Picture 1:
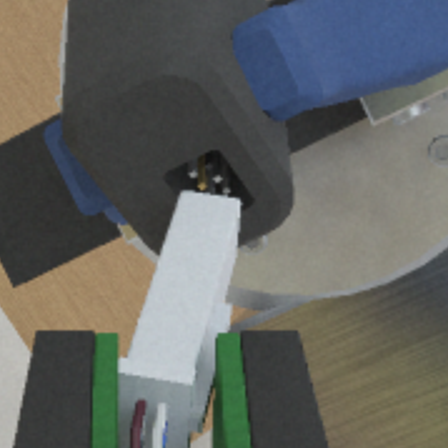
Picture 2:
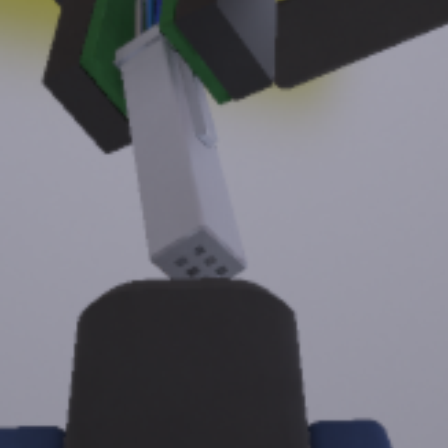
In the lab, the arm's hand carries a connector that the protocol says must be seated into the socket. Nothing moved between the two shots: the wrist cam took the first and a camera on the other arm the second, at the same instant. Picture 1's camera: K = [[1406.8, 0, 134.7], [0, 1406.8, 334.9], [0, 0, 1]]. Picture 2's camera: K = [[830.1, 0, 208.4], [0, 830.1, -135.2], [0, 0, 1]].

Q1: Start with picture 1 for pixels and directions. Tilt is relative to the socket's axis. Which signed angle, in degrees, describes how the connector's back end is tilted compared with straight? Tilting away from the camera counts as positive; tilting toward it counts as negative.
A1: -3.4°

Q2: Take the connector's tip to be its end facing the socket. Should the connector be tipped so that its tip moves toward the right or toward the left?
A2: Its tip should move toward the left.

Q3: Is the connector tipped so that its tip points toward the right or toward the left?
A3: Its tip points toward the right.

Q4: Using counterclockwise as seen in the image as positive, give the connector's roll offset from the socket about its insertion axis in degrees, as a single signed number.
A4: -33.1

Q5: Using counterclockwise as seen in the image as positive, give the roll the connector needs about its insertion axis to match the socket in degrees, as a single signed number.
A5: 33.1
